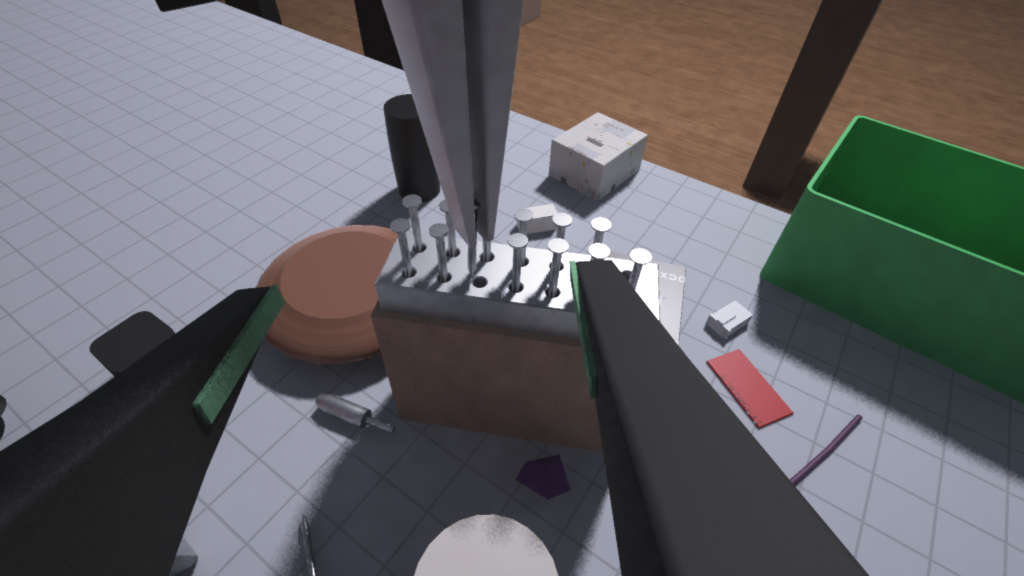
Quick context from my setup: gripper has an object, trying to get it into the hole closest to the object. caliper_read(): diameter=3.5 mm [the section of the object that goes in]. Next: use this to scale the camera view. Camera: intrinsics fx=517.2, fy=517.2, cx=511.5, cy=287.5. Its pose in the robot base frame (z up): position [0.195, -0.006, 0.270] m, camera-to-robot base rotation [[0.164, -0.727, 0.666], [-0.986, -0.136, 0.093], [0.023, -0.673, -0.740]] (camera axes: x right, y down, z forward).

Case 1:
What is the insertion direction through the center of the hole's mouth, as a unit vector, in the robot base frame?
[0.00, 0.00, -1.00]

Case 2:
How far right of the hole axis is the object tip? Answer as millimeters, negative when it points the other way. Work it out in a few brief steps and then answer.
Tip at (471,277), hole at (479,281)
Gap along the axis ≈ 1.6 mm
Pushed straight in, it lands at (472,280)
Its miss has a component of 7.6 px left
Scale that way ≈ 2.38 px/mm
Offset = 7.6 / 2.38 = 3.2 mm
Answer: -3.2

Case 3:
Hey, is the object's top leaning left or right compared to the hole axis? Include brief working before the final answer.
Tip at (471,277)
10 mm back along its center line: (472,260)
If it were straight, that would be at (471,260)
The difference has a component of 1.1 px right
At about 2.48 px/mm, that's 1.1 / 2.48 = 0.4 mm
Its top leans asin(0.4 / 10) = 2° that way, so its tip points left
Answer: Right

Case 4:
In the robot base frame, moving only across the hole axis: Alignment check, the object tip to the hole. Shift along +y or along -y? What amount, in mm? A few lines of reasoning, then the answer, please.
Move right ≈ 3.2 mm, along [0.24, -0.97, 0.00]
Move farther from the camera ≈ -1.3 mm, along [0.97, 0.24, 0.00]
y: 3.2 × -0.97 + -1.3 × 0.24 = -3.4 mm
Answer: -y, 3.4 mm

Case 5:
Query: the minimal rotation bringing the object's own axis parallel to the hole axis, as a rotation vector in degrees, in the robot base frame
[-2, -2, 0]

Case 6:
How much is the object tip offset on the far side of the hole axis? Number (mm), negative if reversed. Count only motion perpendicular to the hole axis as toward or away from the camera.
1.3

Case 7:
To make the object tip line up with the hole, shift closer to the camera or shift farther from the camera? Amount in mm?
Closer, 1.3 mm
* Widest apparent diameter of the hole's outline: 14 px
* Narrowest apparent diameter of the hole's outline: 10 px
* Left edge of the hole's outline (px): (472,282)
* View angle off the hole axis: 43 degrees
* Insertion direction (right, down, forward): [-0.02, 0.67, 0.74]
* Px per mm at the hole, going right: 2.4
